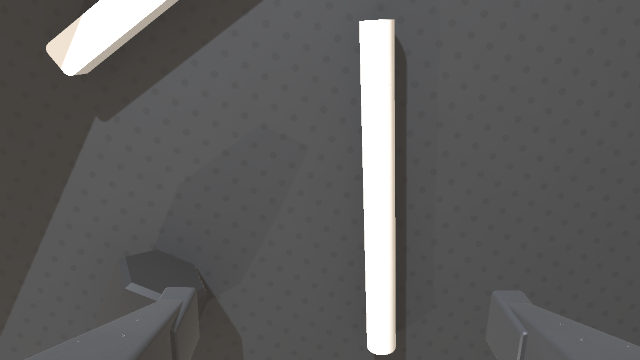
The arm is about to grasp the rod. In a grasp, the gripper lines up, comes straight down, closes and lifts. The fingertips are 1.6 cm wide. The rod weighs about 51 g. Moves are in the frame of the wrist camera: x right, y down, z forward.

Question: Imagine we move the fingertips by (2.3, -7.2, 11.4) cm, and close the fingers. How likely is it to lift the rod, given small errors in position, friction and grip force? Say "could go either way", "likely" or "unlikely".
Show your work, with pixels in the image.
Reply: Open fingertips: (292, 127) and (456, 129)
Their height above the table: 1.6 cm
Way in: clear.
The fingers overlap it by 0.3 cm from their tips.
They meet a corner or a slope.
That's too steep for friction to hold.
Answer: unlikely
